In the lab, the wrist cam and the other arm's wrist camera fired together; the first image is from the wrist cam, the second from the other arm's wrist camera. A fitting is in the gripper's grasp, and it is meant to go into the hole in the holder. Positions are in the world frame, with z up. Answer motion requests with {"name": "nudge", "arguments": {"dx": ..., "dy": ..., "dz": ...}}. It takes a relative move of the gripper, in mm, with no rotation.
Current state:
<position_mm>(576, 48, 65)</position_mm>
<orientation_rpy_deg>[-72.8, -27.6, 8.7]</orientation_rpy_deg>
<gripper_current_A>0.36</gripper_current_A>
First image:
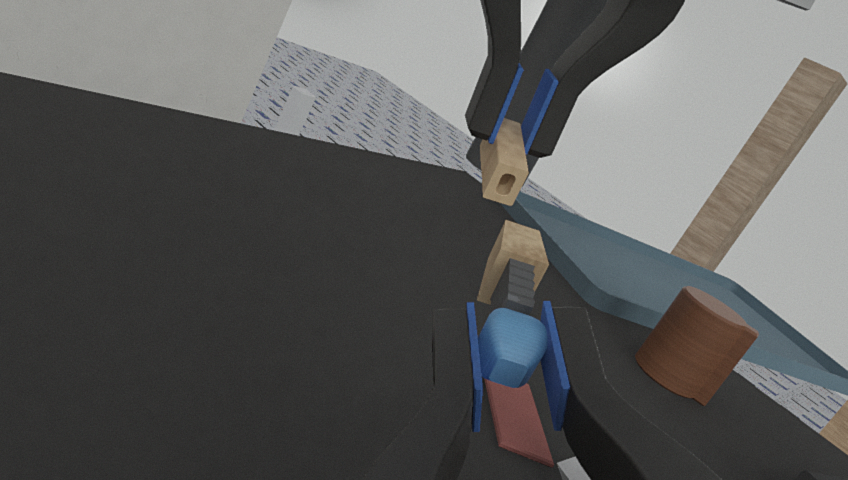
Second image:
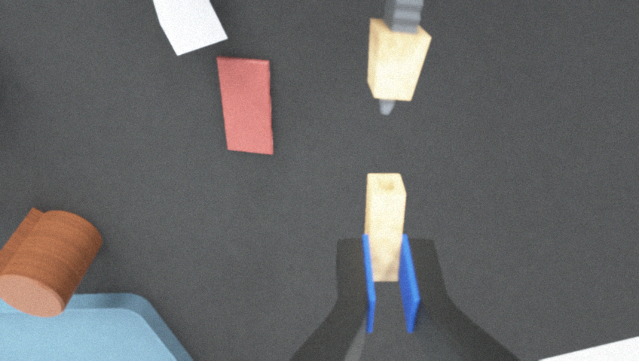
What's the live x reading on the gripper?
576 mm
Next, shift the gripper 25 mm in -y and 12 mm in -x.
{"name": "nudge", "arguments": {"dx": -12, "dy": -25, "dz": 0}}
